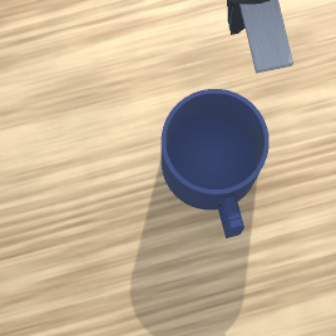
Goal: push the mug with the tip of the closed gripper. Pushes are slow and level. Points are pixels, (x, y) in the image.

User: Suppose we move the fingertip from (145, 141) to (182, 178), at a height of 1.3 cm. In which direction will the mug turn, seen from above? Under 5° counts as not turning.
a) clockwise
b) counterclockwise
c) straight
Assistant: b
